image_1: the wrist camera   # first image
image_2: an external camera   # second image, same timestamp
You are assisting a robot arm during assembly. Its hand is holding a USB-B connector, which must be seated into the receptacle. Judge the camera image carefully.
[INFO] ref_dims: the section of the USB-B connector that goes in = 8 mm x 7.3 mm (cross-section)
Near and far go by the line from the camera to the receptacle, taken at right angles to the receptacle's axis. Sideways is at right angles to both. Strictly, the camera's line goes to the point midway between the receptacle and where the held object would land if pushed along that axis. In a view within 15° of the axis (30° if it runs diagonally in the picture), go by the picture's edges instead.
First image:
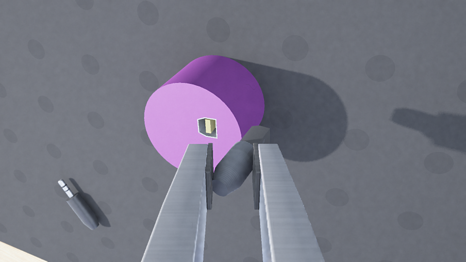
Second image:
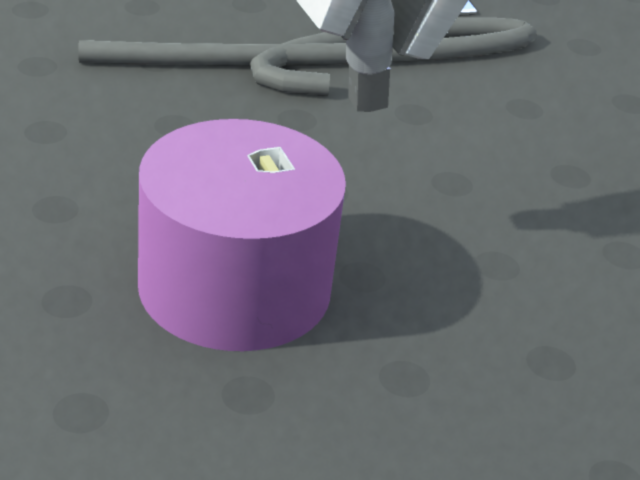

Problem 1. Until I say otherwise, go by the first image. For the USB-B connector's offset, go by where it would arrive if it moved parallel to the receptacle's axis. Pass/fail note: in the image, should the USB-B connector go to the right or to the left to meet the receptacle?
To the left
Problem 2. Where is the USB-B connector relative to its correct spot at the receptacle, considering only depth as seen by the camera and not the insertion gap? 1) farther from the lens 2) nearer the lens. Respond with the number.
2
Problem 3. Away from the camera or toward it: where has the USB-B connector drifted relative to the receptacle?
Toward it
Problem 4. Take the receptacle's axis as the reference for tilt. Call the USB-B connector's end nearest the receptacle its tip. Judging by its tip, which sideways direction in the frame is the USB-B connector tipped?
Right
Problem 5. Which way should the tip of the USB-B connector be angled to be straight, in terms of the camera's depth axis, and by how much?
Away from the camera, 9°
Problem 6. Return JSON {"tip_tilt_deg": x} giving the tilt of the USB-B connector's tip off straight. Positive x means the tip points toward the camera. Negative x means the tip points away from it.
{"tip_tilt_deg": 9}
